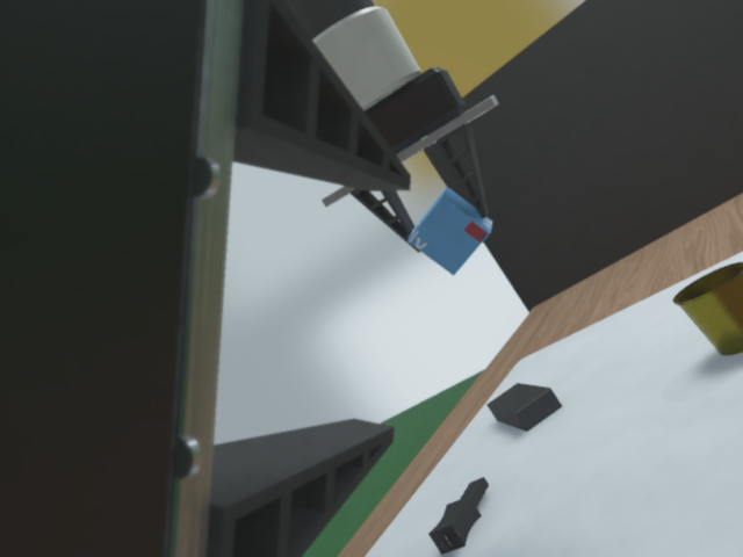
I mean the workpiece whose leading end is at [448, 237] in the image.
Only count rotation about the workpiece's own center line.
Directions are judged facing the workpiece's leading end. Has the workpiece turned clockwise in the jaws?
No
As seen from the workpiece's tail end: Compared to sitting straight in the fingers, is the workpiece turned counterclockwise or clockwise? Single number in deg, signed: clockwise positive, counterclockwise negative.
22
